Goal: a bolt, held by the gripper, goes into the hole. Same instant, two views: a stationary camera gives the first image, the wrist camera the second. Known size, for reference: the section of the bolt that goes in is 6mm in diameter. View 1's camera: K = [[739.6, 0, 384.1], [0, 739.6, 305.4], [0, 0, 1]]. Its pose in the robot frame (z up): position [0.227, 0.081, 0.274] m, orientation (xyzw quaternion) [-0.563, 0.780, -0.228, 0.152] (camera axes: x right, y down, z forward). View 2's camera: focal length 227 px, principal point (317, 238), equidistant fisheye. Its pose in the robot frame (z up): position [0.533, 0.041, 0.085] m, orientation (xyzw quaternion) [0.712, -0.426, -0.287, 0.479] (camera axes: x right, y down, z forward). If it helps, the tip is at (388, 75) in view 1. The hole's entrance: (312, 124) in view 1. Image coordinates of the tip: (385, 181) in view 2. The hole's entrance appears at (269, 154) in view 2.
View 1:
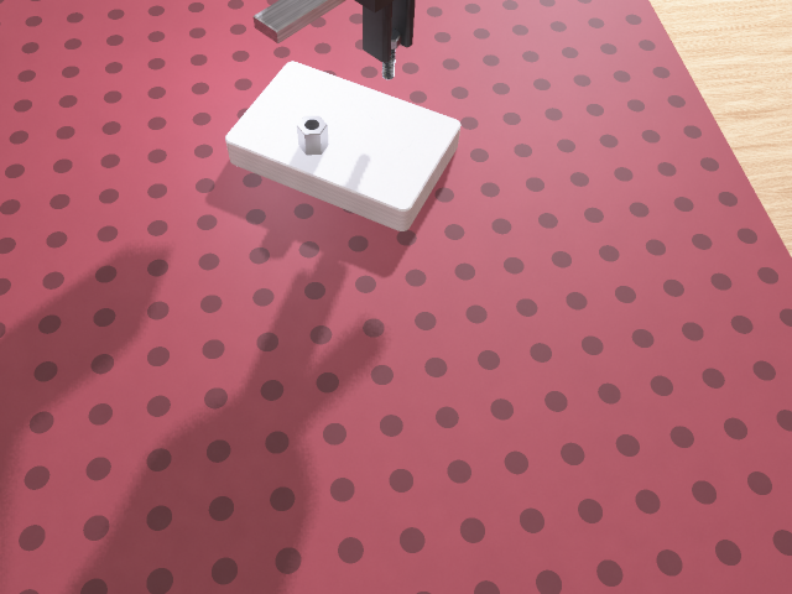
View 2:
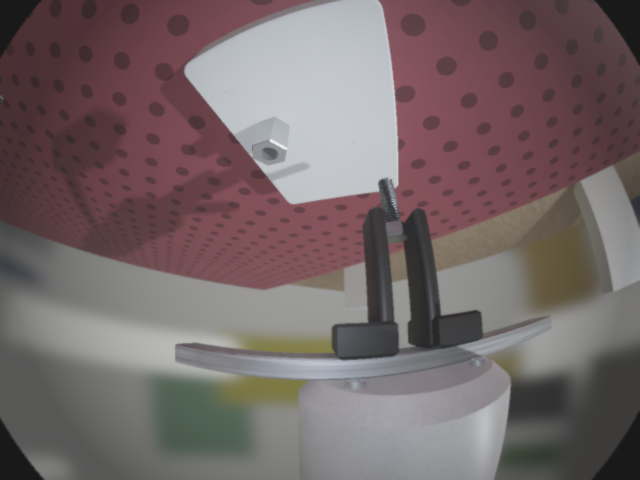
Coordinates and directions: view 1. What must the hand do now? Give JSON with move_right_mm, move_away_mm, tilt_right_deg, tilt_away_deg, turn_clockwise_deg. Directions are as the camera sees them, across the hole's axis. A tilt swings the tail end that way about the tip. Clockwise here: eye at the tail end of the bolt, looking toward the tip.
{"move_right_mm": -36.0, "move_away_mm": -24.6, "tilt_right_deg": 0, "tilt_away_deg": 0, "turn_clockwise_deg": 0}
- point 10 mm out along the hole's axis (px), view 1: (310, 108)
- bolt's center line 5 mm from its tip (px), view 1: (388, 67)
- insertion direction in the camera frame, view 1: [-0.02, 0.53, 0.85]
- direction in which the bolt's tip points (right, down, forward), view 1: [-0.03, 0.53, 0.85]
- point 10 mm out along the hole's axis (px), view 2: (265, 175)
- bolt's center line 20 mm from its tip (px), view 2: (393, 230)
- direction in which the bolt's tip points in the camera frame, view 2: [-0.01, -0.93, 0.38]
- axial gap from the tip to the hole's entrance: 6 mm
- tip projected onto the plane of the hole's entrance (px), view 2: (382, 168)
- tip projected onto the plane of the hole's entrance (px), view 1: (387, 86)
